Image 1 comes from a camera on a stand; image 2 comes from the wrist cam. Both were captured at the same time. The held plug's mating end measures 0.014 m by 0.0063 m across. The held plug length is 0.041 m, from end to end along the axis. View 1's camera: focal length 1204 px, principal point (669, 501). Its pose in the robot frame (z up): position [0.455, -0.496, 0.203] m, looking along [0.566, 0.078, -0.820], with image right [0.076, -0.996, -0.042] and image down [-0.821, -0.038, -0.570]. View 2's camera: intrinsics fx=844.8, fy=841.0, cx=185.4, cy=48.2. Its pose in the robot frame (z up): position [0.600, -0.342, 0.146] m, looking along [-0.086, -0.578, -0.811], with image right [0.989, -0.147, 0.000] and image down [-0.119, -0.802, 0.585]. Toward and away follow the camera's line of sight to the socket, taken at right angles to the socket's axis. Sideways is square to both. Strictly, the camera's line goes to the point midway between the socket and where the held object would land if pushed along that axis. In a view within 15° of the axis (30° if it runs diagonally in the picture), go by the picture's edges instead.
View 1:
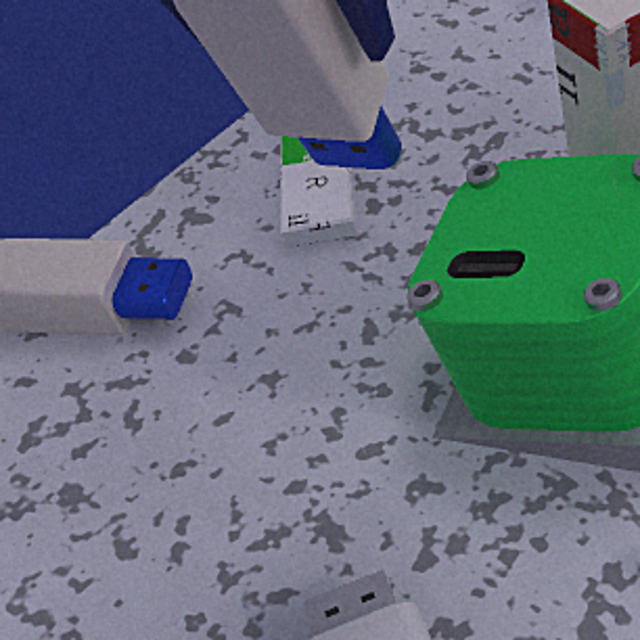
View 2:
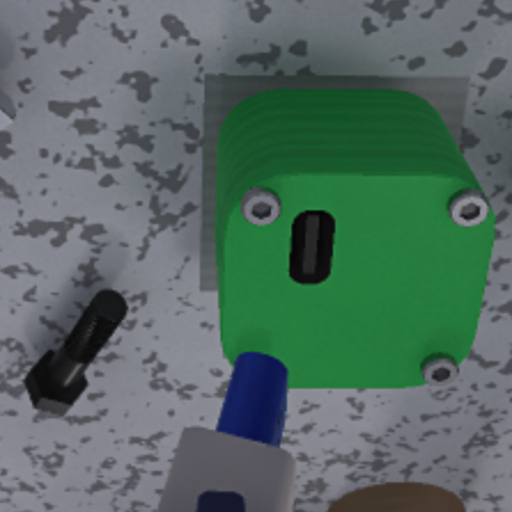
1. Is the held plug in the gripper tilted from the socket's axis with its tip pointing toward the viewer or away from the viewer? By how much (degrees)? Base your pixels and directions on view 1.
20° away
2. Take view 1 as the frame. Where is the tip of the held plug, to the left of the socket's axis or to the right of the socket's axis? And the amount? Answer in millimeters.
10.3 mm left
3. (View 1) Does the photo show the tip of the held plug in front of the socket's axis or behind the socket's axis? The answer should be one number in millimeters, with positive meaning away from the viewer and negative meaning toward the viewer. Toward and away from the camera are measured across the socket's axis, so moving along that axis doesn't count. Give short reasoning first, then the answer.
View 1: tip at (356, 150), socket at (485, 264)
View 2: tip at (261, 388), socket at (311, 248)
Let g be the gap along the axis, d the offset away from view 1's camera, and s the offset to the right in view 1
s ≈ -10.3 mm
In view 1 it looks 22.7 mm out along the axis: 0.8 g + 0.6 d + 0.02 s = 22.7
In view 2 it looks -9.4 mm across the axis (right is positive): 0.92 d + 0.39 s = -9.4
Solving: g = 33.0 mm, d = -5.9 mm
=> -5.9
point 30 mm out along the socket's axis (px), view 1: (417, 119)
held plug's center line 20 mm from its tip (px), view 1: (301, 61)
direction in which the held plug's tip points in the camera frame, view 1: [0.12, 0.32, 0.94]
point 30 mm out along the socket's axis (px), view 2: (344, 398)
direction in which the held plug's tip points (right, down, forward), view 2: [0.29, -0.55, 0.79]
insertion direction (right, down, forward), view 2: [0.00, -0.41, 0.91]
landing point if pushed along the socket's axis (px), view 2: (243, 223)
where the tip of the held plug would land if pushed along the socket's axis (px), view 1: (440, 308)
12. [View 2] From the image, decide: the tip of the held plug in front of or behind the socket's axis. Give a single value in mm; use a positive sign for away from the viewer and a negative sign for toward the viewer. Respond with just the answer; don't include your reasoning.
-6.6
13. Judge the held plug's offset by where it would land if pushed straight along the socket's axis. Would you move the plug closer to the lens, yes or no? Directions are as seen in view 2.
No
